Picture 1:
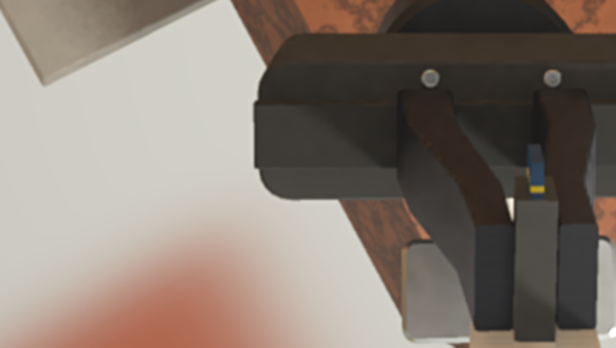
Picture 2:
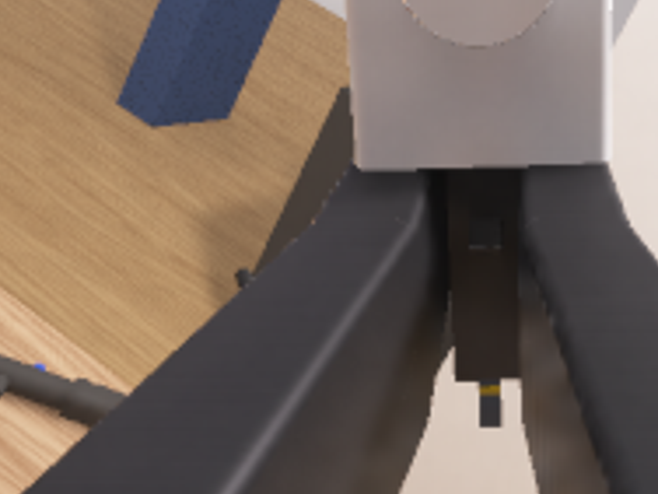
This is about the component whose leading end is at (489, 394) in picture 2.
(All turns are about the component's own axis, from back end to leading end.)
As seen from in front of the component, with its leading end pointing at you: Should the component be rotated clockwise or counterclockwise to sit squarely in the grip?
Counterclockwise
